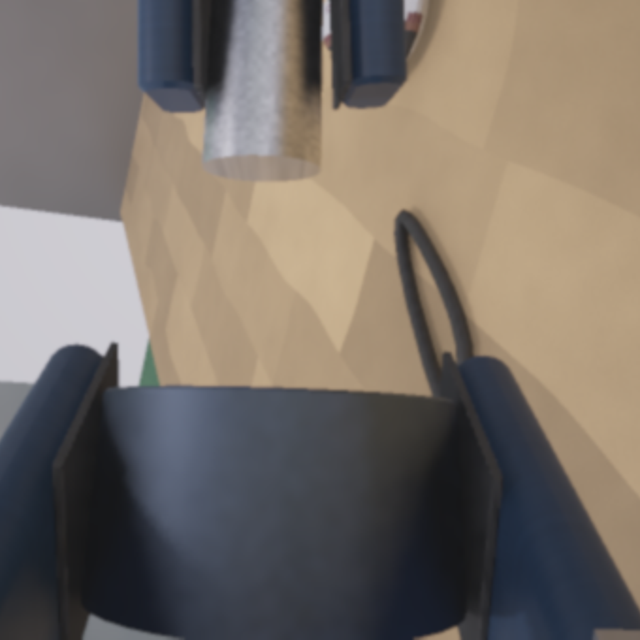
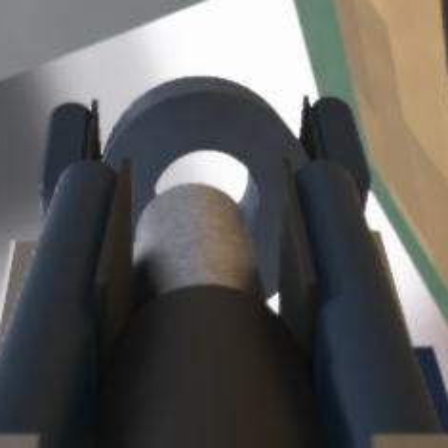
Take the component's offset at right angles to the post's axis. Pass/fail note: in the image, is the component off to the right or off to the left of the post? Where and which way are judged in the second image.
Off to the right
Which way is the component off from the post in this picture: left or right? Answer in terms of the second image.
right
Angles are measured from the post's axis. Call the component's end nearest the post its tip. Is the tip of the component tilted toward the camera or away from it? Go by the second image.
toward
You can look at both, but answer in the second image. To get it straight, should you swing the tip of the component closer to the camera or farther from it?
farther
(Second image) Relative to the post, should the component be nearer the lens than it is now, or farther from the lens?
Nearer
